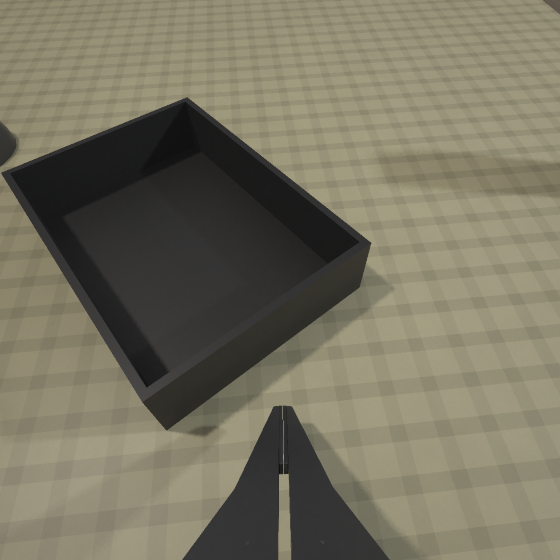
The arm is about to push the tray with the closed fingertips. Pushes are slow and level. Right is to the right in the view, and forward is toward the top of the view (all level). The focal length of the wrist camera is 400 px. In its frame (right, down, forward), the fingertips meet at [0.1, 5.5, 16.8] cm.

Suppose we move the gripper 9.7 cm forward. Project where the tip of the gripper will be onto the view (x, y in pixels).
[282, 237]

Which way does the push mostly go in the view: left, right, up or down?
up

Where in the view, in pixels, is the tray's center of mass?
[181, 237]

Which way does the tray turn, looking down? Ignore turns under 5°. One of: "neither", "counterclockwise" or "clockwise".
counterclockwise

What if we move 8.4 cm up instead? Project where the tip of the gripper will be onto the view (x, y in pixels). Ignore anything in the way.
[281, 301]

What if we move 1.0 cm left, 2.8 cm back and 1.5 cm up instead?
[255, 474]
